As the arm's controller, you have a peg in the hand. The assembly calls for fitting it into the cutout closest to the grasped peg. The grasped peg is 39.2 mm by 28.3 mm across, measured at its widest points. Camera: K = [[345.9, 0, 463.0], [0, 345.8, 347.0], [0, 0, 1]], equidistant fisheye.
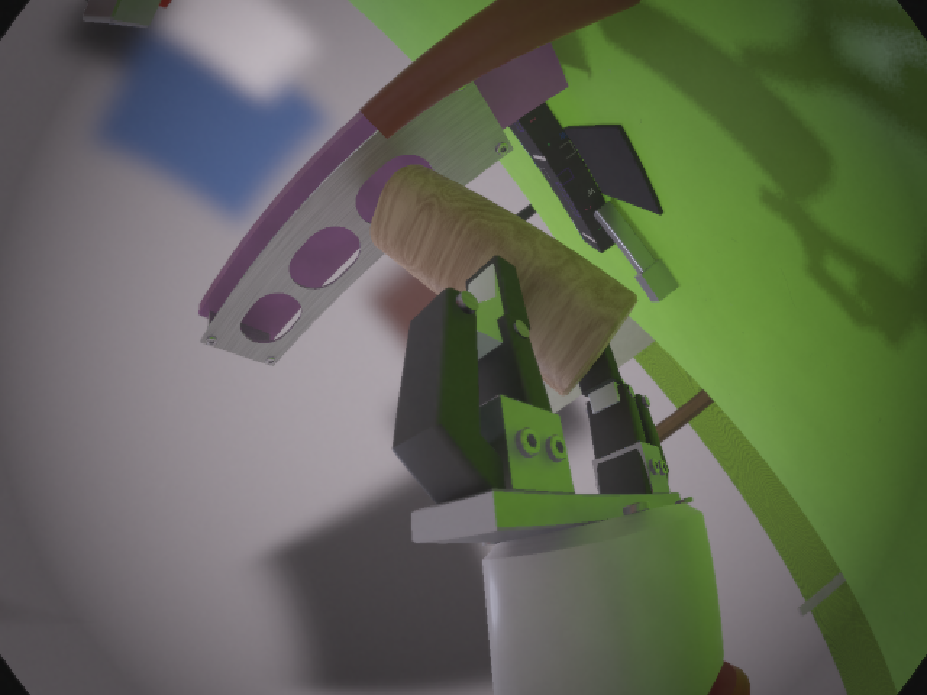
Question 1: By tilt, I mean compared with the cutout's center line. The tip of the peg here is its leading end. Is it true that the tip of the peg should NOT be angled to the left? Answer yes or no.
yes
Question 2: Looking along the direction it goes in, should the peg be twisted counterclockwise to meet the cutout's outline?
No.
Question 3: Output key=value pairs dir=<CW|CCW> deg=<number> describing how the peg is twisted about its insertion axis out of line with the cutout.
dir=CCW deg=26
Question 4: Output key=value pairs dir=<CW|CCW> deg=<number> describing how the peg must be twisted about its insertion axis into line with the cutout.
dir=CW deg=26
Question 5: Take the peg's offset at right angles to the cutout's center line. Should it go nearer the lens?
No
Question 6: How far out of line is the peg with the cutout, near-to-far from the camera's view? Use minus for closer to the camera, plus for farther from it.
-6.0 mm
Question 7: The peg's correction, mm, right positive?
1.6 mm
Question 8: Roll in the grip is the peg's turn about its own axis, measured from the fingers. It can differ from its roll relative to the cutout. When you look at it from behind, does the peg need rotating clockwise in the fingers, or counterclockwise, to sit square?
clockwise
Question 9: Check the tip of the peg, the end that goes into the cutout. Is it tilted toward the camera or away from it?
Toward the camera
